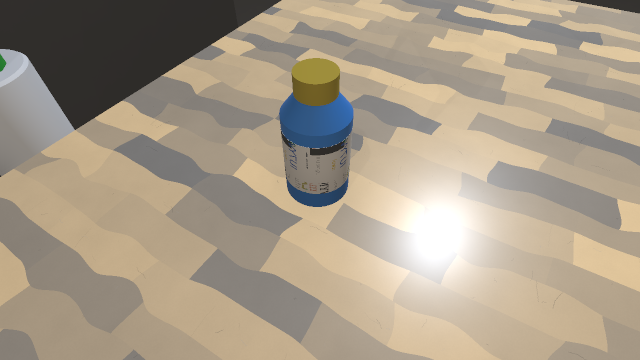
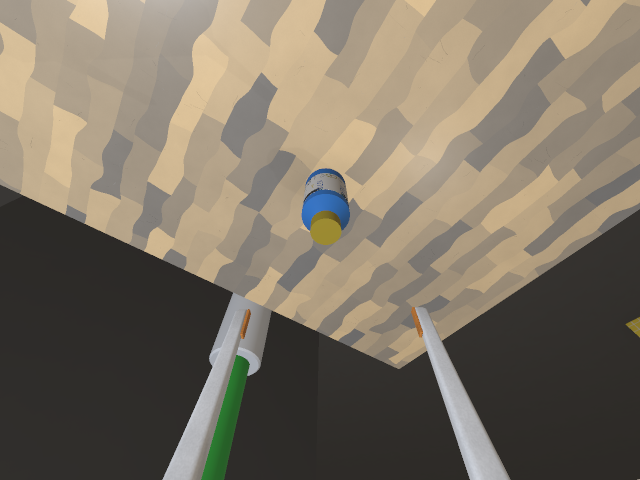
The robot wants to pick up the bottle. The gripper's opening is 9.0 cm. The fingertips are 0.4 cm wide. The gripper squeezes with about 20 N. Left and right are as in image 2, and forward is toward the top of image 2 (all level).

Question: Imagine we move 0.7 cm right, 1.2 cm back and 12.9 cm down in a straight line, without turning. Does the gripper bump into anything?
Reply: No
